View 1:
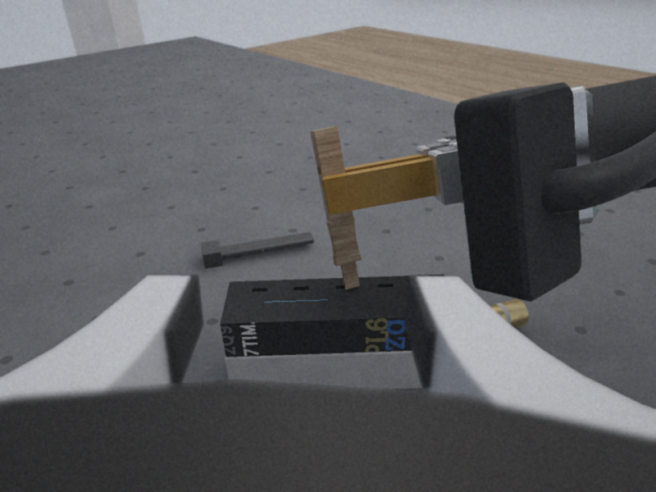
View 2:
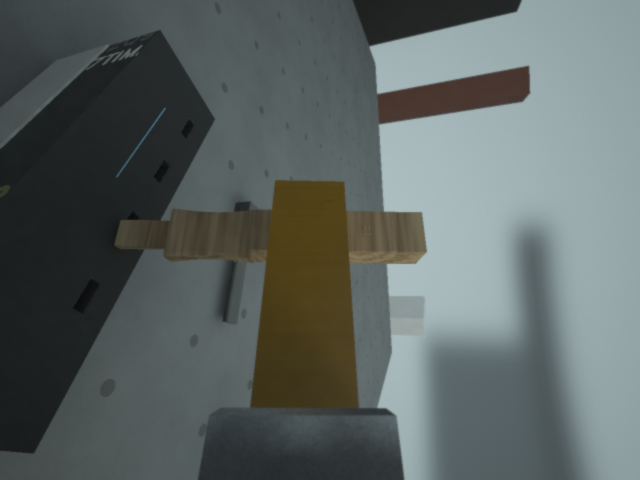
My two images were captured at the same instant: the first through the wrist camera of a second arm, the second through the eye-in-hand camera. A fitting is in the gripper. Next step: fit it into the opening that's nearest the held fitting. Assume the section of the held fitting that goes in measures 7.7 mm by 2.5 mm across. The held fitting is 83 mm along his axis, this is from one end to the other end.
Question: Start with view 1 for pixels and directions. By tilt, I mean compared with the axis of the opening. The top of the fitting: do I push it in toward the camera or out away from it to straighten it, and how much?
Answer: In toward the camera, 18 degrees

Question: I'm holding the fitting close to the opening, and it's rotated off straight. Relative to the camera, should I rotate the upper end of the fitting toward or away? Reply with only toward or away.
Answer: toward

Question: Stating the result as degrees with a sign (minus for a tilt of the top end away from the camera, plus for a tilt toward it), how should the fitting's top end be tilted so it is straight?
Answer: +18°

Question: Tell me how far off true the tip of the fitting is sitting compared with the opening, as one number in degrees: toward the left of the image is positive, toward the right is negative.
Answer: -10°

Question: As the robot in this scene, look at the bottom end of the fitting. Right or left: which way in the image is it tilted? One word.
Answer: right

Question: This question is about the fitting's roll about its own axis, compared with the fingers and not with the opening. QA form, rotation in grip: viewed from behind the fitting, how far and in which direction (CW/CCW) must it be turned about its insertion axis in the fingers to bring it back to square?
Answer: 14° CW

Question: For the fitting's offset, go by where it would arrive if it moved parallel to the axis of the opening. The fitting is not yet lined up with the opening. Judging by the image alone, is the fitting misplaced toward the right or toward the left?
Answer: Toward the right

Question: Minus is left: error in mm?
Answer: 4.7 mm

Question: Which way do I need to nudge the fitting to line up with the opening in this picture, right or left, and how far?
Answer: Left, 4.7 mm

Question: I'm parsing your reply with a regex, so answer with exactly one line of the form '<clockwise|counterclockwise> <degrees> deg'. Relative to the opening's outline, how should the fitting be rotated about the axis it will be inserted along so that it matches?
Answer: clockwise 14 deg

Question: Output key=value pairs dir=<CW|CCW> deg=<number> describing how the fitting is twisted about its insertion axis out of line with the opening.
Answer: dir=CCW deg=14

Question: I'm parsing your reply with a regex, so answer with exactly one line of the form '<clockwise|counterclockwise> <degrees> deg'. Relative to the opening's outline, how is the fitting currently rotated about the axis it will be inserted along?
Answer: counterclockwise 14 deg

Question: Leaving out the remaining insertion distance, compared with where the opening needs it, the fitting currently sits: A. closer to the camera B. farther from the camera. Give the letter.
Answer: A

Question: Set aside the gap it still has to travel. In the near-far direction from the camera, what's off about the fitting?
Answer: It's too near the camera.
